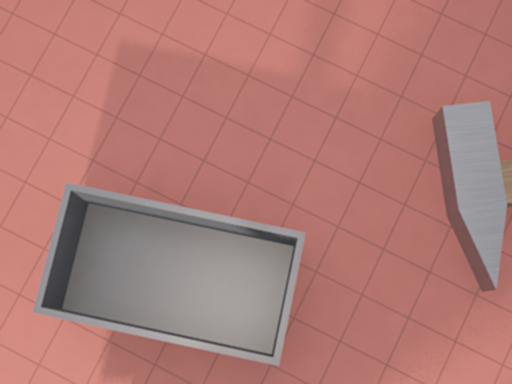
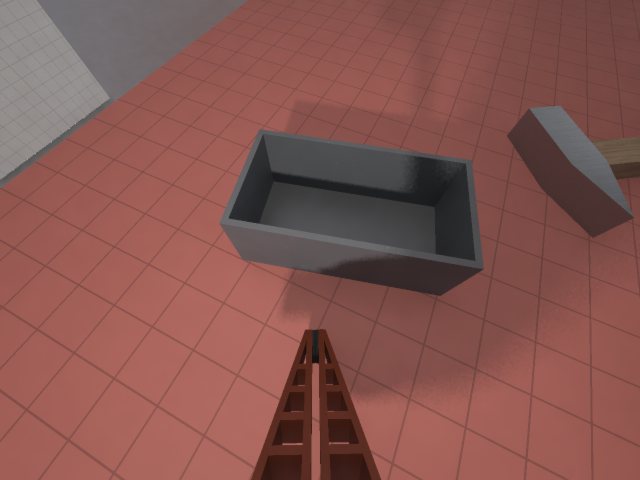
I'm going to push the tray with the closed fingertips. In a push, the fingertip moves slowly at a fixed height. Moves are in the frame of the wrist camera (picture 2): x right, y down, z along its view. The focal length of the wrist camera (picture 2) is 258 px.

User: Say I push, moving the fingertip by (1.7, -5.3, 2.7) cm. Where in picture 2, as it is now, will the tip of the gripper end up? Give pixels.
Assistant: (339, 248)

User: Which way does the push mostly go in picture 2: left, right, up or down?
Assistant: up

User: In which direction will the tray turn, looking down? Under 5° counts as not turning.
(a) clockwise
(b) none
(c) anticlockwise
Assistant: b

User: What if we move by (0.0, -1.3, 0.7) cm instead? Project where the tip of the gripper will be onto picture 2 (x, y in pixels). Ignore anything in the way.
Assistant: (315, 310)

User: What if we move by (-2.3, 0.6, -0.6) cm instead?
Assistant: (277, 346)
